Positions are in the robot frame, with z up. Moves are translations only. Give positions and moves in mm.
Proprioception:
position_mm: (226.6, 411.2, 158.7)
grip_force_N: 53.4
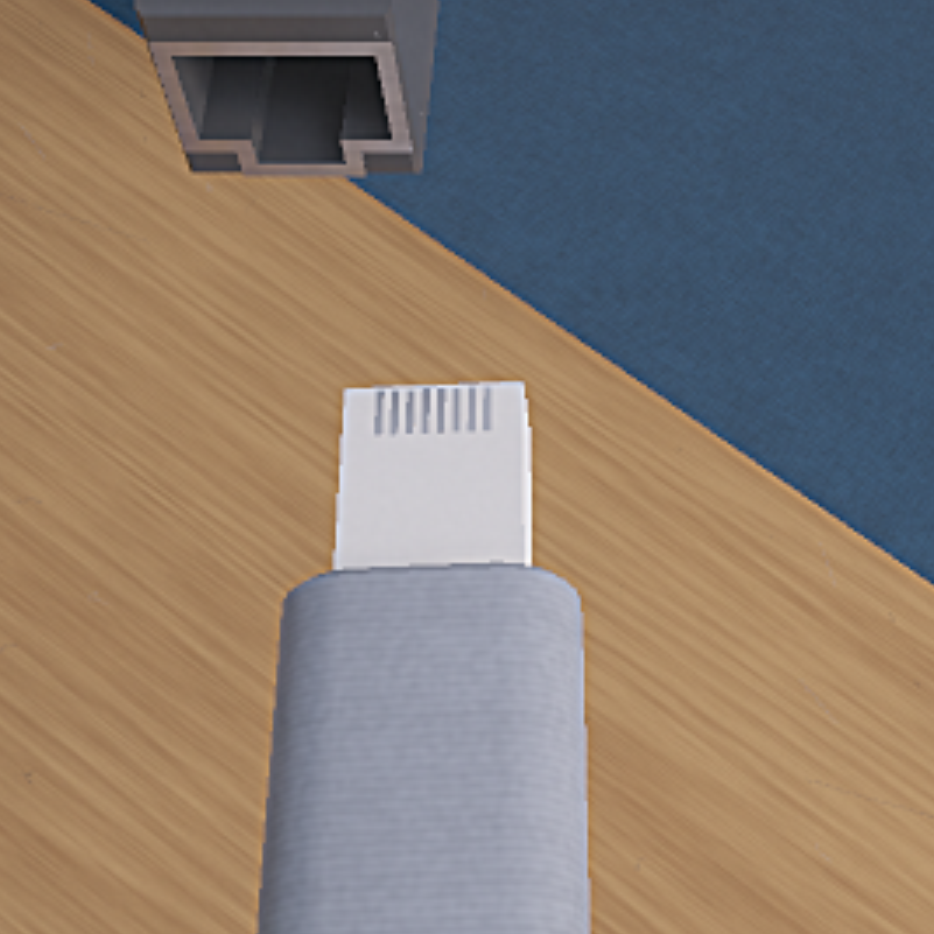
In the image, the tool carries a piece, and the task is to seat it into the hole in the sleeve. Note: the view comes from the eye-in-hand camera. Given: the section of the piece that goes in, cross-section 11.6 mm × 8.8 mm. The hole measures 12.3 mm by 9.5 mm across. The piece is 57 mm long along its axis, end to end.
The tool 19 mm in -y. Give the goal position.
(226.6, 392.2, 158.7)
